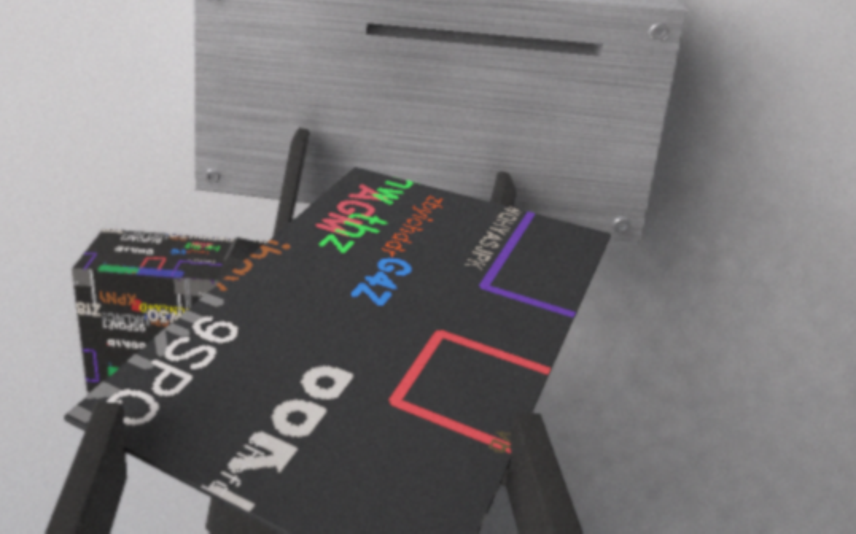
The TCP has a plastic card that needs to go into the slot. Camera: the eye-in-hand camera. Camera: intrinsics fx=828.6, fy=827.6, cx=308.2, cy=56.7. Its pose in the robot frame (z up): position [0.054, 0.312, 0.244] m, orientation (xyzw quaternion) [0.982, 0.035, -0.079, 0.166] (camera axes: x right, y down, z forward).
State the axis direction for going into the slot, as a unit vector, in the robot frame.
[0.00, 0.00, -1.00]
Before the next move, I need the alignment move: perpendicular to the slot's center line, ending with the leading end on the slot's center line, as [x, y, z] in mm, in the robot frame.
[0.4, 21.0, 0.0]
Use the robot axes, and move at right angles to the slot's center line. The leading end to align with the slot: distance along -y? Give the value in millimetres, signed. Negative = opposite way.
-21
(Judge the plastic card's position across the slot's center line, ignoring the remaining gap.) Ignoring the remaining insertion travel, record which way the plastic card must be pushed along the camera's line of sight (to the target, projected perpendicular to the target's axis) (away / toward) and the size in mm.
Toward, 21 mm
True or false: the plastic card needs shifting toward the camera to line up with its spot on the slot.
True
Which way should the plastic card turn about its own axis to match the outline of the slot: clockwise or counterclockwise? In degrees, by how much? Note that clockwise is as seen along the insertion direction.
Clockwise, 2 degrees
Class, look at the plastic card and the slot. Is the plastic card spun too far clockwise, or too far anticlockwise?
anticlockwise
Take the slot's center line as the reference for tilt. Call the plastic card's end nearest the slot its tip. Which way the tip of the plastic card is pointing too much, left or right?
It points too much to the right.
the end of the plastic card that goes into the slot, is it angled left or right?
right
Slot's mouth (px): (481, 39)
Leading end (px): (473, 198)
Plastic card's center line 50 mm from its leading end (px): (363, 335)
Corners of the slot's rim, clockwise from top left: (366, 22), (602, 44), (600, 56), (365, 34)
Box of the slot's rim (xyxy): [365, 22, 602, 56]
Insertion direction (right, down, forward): [0.17, -0.32, 0.93]
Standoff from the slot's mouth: 42 mm
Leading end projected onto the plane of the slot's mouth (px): (470, 118)
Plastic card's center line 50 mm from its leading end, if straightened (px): (479, 361)
